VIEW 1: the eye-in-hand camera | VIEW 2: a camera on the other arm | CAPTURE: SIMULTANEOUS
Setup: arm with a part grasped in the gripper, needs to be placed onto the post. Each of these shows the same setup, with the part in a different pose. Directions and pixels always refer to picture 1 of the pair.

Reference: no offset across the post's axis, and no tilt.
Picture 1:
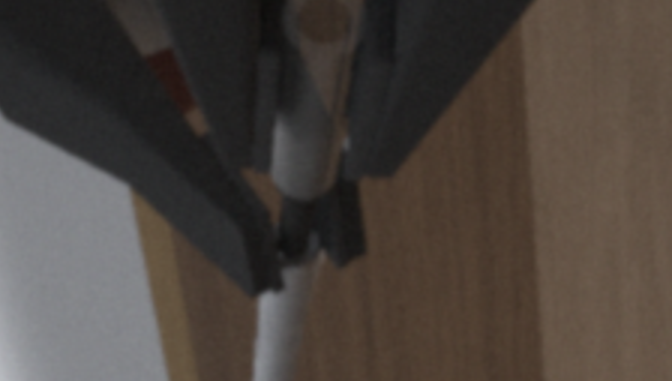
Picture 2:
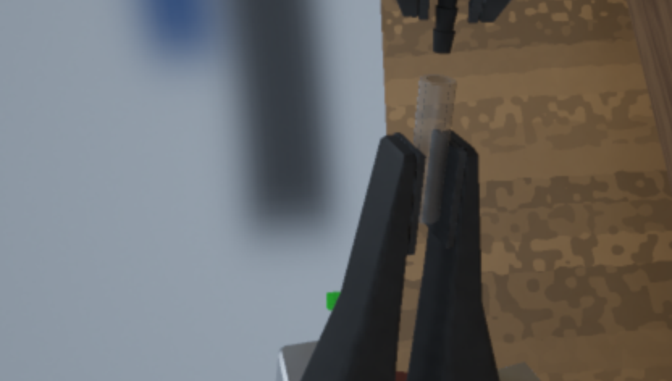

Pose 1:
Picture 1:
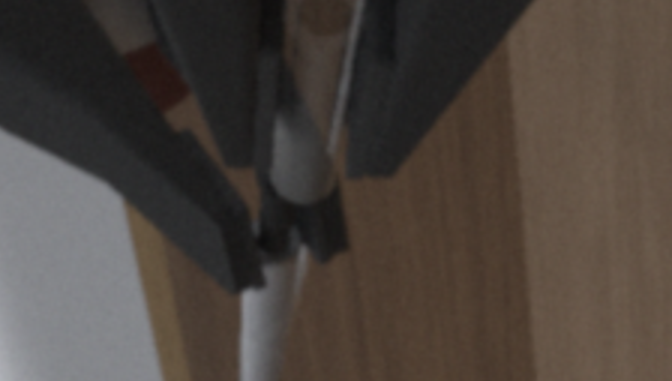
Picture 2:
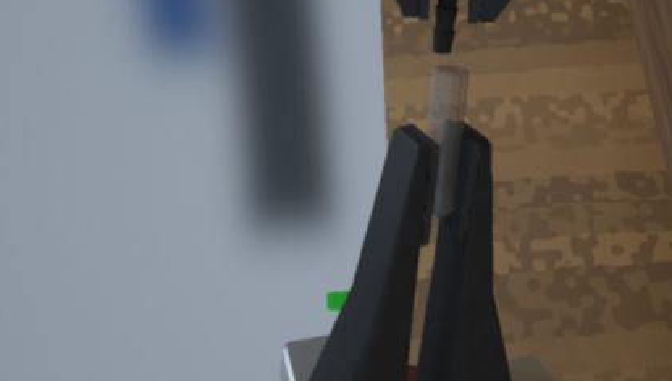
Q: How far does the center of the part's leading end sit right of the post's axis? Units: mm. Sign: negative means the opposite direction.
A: 3.4

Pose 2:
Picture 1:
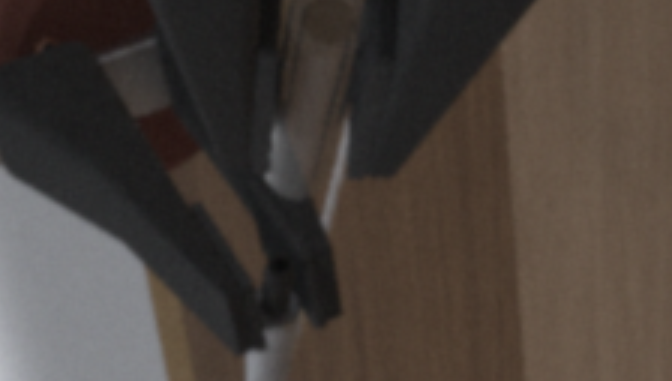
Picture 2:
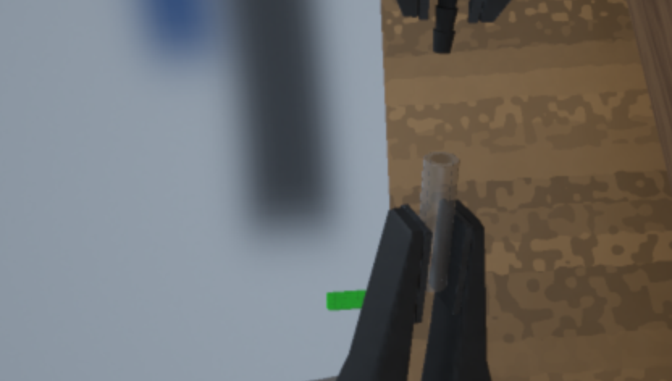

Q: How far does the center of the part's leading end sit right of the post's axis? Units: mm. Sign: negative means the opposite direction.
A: 0.7

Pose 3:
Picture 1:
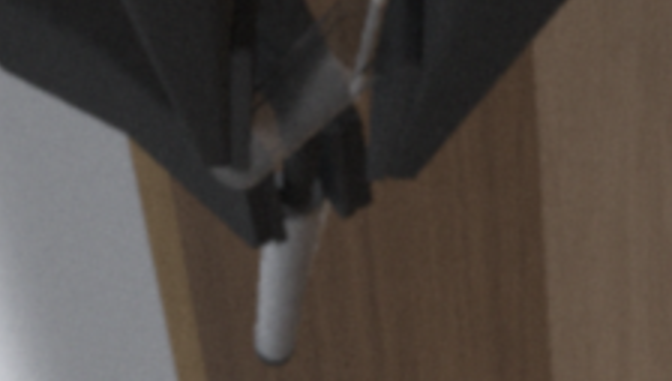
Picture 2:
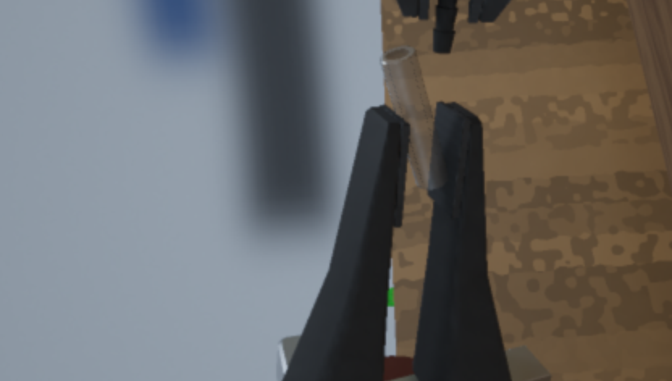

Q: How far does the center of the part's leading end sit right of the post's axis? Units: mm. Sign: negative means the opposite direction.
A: -9.7

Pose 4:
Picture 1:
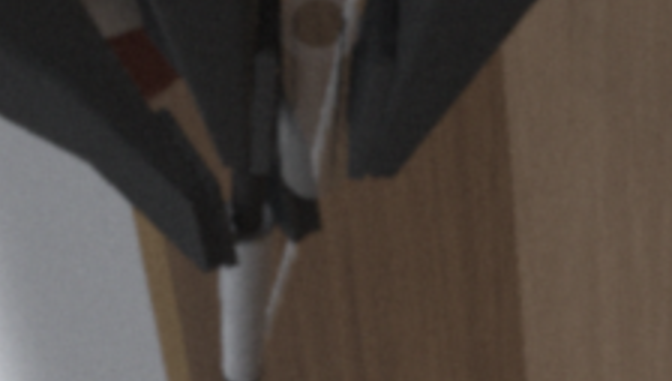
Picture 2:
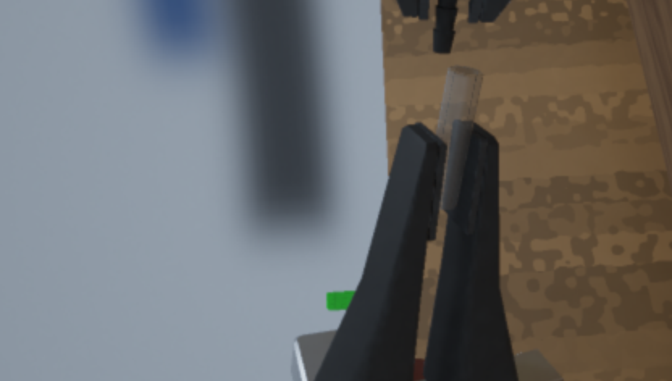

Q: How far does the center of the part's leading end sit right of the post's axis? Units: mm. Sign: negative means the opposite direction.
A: 9.7
